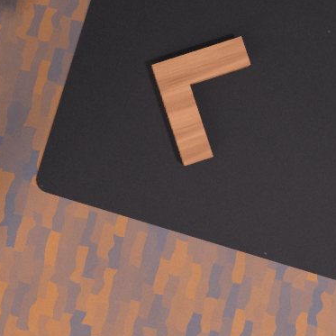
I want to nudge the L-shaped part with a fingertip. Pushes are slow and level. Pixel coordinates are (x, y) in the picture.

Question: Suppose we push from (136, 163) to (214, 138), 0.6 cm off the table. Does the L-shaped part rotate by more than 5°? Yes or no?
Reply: Yes
